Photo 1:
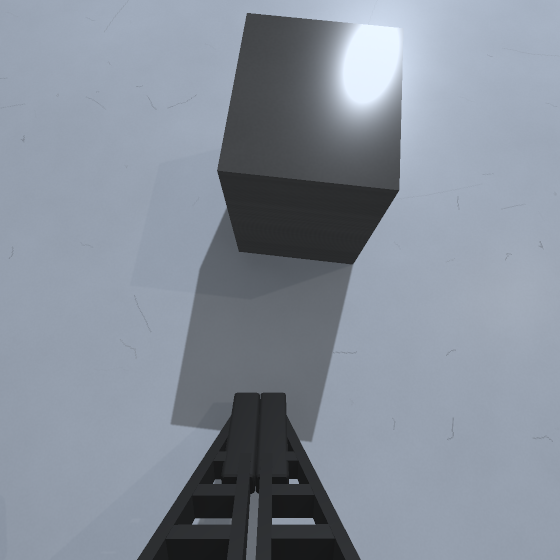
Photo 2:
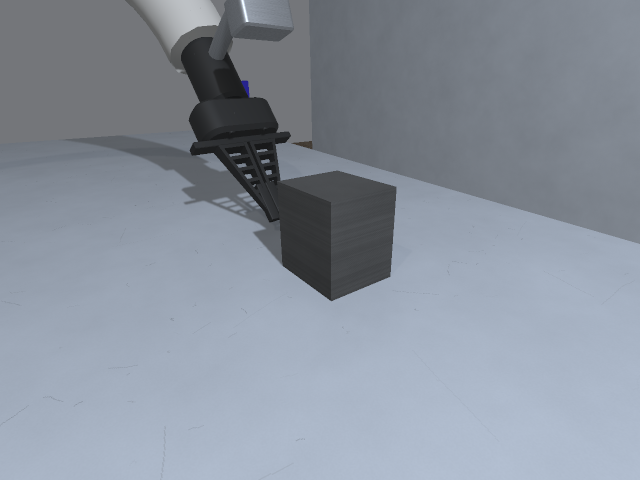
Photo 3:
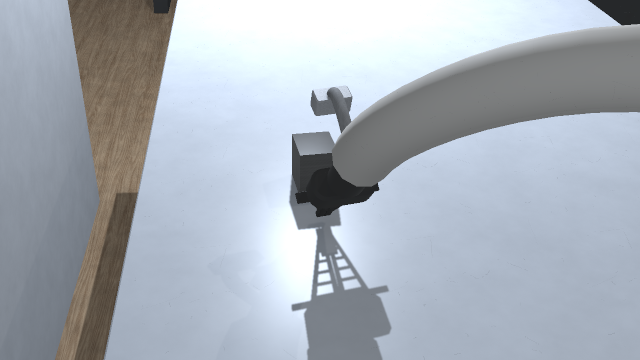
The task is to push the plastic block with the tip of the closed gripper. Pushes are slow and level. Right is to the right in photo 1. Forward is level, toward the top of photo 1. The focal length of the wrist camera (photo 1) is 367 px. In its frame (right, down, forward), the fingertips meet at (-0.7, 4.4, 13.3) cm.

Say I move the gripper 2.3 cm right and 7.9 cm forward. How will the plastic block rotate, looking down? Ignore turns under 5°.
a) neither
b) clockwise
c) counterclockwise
c

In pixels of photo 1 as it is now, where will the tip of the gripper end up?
(317, 204)
